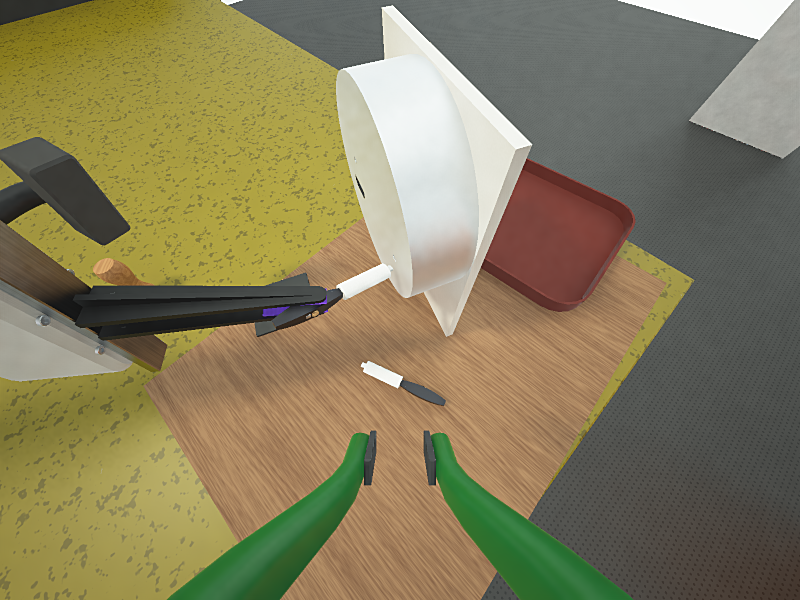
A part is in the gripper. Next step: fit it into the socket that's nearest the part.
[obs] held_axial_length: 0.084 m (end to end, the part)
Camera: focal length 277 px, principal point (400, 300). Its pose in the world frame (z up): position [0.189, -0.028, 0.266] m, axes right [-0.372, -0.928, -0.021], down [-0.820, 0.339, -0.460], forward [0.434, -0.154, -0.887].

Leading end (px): (391, 267)
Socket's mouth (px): (394, 258)
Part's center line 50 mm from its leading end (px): (328, 299)
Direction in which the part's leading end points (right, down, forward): [0.77, -0.44, 0.47]
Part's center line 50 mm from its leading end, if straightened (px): (322, 291)
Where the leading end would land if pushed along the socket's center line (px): (394, 266)
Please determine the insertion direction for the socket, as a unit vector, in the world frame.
[0.00, -1.00, 0.00]
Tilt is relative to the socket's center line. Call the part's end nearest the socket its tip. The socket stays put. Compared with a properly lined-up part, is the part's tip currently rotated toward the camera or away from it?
The tip is rotated 21° away from the camera.
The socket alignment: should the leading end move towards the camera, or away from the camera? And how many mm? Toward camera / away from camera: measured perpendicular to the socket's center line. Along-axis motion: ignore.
Hard to tell from this view: somewhere between 18 mm towards and 3 mm towards. I'd look again from closer, or from another side.
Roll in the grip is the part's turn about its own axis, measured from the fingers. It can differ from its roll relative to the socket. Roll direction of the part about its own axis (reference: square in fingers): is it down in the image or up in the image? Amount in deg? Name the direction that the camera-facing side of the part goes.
Unclear from this view: somewhere between 10° up and 66° down. I'd look again from closer, or from another side.
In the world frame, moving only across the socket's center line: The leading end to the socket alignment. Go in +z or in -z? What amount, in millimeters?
+z, 10 mm
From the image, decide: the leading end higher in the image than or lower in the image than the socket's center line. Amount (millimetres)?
Lower, 6 mm
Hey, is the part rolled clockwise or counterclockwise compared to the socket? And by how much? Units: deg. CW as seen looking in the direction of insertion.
Can't tell exactly from this view: somewhere between 26° clockwise and 49° counterclockwise. I'd look again from closer, or from another side.
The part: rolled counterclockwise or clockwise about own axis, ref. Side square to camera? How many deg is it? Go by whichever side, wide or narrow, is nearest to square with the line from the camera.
Unclear from this view: probably between 0° and 75° counterclockwise. A closer look or another angle would help.
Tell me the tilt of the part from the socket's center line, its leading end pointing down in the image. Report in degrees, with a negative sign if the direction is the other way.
-6
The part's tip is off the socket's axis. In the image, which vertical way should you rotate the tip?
Down
